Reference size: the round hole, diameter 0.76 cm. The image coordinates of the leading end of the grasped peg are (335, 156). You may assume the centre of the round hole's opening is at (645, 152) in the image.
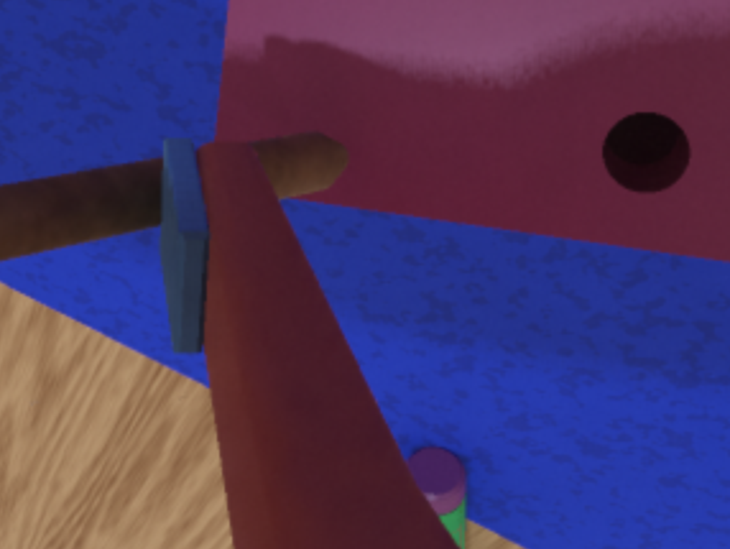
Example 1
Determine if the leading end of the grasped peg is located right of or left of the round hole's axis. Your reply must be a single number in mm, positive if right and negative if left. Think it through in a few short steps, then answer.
Leading end at (335, 156), round hole at (645, 152)
Gap along the axis ≈ 2.0 mm
Pushed straight in, it lands at (339, 154)
Its miss has a component of 305.9 px left
Scale that way ≈ 10.7 px/mm
Offset = 305.9 / 10.7 = 28.6 mm
So: -28.6

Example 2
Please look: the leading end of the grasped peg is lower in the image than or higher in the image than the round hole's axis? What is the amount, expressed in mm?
Lower, 1.3 mm

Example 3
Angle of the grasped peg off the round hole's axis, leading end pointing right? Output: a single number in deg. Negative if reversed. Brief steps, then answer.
Leading end at (335, 156)
30 mm back along its center line: (127, 198)
If it were straight, that would be at (267, 195)
The difference has a component of 149.9 px left
At about 11.76 px/mm, that's 149.9 / 11.76 = 12.7 mm
Its rear end leans asin(12.7 / 30) = 25° that way, so its leading end points right
So: 25

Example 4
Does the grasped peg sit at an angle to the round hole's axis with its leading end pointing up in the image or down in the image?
Up
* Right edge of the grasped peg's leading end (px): (348, 158)
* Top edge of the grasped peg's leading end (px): (335, 141)
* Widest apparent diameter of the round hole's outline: 88 px
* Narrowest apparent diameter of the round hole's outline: 81 px
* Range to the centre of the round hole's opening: 14.4 cm
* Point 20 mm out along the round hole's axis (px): (651, 177)
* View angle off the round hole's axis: 6°
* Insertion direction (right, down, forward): [0.35, -0.10, 0.93]
